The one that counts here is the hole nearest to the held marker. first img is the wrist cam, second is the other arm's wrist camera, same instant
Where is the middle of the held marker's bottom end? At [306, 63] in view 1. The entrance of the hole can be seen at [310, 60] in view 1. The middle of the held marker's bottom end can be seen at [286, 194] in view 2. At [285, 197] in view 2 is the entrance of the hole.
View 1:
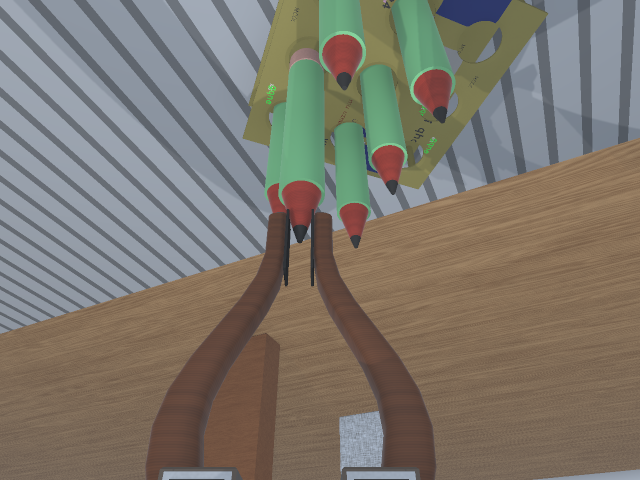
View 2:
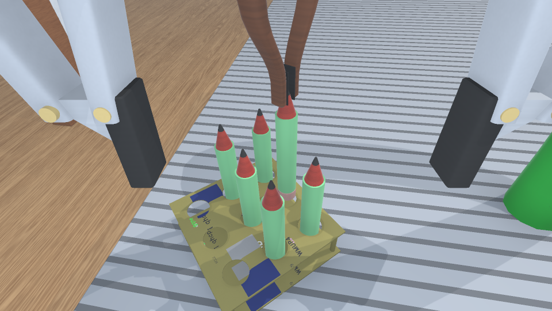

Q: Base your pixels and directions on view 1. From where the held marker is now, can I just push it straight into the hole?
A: Yes. It's lined up and straight, so slide it straight in.
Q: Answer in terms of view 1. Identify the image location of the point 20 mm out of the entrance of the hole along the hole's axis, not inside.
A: [309, 82]
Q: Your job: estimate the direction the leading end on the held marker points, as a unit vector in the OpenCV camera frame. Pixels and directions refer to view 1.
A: [0.00, -0.77, 0.64]
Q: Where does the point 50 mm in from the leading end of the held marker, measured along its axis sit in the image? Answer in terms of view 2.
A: [286, 156]
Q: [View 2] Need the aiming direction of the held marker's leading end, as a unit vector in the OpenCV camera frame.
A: [0.03, 0.73, 0.68]
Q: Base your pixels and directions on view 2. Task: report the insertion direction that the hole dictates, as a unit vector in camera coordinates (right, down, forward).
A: [0.03, 0.73, 0.68]
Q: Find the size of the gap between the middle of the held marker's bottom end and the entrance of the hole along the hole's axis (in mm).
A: 3.8 mm
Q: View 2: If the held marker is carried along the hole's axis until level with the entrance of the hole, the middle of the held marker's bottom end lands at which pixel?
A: [286, 196]
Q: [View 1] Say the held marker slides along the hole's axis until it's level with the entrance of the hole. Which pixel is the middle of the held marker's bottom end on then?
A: [307, 59]
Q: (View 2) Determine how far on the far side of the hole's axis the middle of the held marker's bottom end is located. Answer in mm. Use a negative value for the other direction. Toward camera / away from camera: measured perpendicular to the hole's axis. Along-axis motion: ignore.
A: 0.8
